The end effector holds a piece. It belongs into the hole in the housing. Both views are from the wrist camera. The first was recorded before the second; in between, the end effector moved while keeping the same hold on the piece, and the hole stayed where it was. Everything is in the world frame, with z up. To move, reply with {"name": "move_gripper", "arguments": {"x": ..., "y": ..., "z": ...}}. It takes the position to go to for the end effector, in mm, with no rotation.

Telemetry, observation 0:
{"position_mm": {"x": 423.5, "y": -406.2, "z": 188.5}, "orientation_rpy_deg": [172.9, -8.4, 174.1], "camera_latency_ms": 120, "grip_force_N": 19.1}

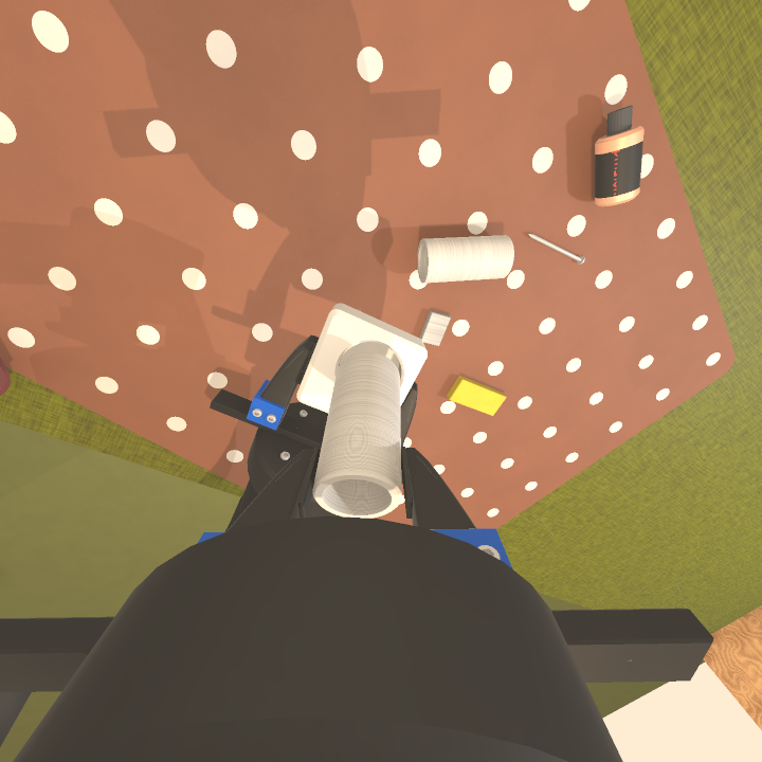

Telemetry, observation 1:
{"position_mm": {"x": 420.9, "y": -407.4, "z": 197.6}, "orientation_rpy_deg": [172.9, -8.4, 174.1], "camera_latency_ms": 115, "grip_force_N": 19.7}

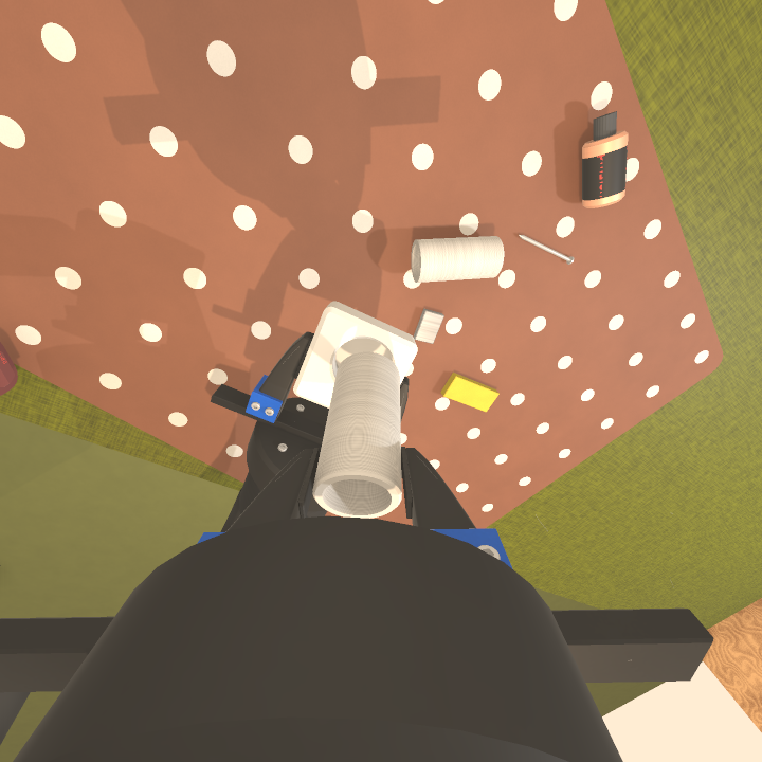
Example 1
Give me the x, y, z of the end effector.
{"x": 420.9, "y": -407.4, "z": 197.6}
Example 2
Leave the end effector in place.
{"name": "move_gripper", "arguments": {"x": 420.9, "y": -407.4, "z": 197.6}}
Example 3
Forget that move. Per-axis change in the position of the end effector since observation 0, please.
{"x": -2.6, "y": -1.2, "z": 9.1}
